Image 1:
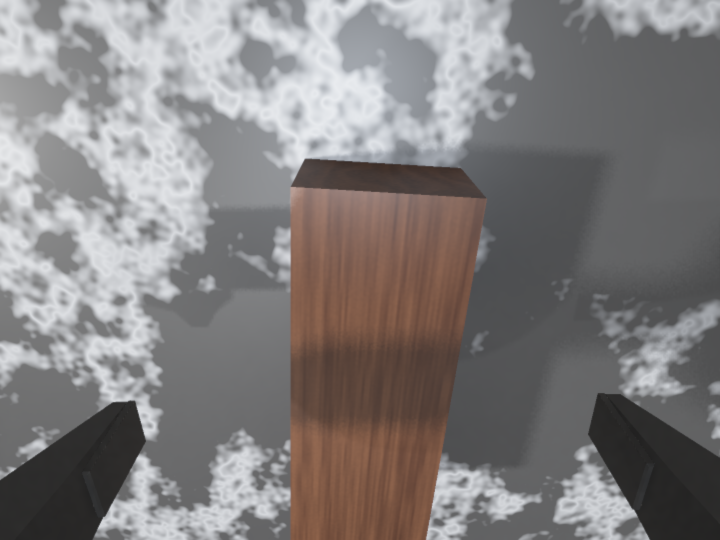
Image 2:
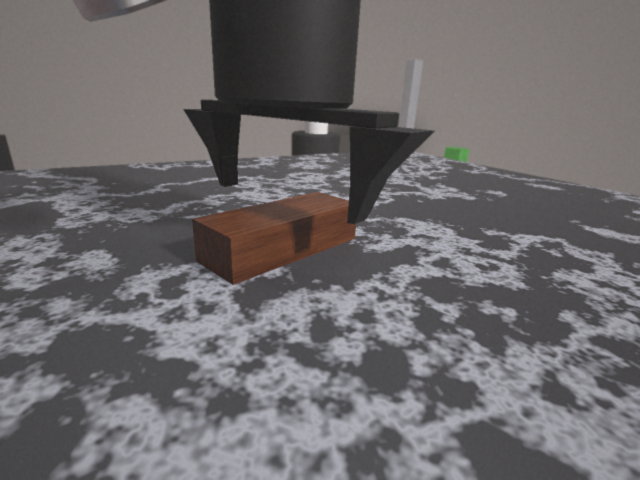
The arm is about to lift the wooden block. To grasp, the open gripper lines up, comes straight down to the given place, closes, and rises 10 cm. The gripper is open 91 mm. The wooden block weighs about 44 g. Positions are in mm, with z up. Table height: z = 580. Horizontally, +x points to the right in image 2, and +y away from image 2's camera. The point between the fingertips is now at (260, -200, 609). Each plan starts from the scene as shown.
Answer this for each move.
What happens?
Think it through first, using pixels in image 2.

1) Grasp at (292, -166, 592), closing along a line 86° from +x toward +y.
Open fingertips: (336, 239) and (339, 196)
Their height above the table: 12 mm
Way in: clear.
The fingers overlap it by 11 mm from their tips.
They meet a corner or a slope.
That's too steep for friction to hold.
Answer: It slips out as the fingers close.

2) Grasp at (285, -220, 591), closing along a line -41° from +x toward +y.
Open fingertips: (270, 225) and (409, 277)
Their height above the table: 11 mm
Way in: a finger hits the wooden block at (263, 206).
Answer: A finger hits the wooden block on the way in.

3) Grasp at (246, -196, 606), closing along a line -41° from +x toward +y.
Open fingertips: (213, 187) and (323, 223)
Their height above the table: 26 mm
Way in: clear.
Between the pads: nothing. They close 2 mm short of it.
Answer: The fingers miss it, and close on air.
